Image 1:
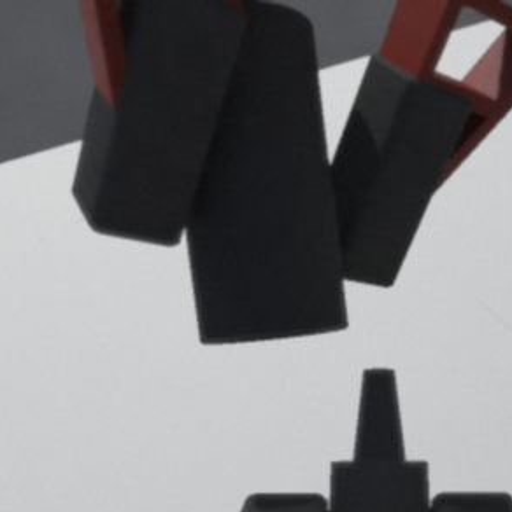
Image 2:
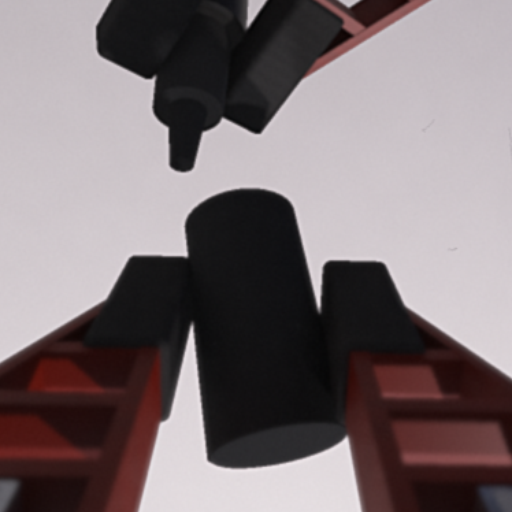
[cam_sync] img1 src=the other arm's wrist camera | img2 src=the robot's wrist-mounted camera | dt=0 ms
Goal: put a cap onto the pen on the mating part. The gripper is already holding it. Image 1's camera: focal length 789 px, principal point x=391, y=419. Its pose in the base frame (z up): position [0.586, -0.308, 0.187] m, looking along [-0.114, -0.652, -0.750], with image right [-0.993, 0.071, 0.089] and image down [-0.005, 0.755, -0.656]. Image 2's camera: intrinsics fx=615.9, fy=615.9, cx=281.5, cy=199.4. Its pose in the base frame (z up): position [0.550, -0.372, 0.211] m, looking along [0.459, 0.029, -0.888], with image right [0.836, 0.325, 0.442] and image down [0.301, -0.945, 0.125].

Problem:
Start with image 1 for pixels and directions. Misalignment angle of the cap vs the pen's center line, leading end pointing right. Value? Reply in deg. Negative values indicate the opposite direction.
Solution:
7
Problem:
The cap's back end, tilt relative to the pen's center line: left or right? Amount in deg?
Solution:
left, 7°
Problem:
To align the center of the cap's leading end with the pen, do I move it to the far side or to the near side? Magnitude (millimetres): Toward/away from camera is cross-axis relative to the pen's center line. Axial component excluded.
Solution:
near side, 2.4 mm
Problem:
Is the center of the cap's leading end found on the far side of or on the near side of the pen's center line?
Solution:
far side
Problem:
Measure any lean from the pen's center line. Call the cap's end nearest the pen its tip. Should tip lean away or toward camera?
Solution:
toward
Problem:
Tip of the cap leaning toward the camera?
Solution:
No
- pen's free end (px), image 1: x=379, y=370
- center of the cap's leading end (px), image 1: x=275, y=336
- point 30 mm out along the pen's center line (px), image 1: x=377, y=114
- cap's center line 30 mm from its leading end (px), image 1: x=241, y=69
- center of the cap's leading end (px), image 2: x=240, y=221
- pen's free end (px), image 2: x=181, y=165
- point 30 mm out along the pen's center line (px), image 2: x=158, y=370
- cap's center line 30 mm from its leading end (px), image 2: x=274, y=417
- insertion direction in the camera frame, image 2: [0.01, -0.84, 0.54]
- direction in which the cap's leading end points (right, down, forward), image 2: [-0.18, -0.80, 0.58]
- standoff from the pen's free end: 4.2 mm
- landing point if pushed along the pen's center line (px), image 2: x=241, y=198
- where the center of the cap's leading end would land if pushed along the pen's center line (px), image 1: x=275, y=373
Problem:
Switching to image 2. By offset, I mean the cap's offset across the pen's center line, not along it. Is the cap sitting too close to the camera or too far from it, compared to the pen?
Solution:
Too far
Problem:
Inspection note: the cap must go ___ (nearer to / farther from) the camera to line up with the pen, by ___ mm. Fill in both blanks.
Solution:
Nearer to, 7.5 mm
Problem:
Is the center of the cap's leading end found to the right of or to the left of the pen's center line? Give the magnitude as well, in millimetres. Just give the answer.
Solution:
right, 9.3 mm
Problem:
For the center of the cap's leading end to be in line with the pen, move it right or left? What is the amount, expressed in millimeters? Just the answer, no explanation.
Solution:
left, 9.3 mm
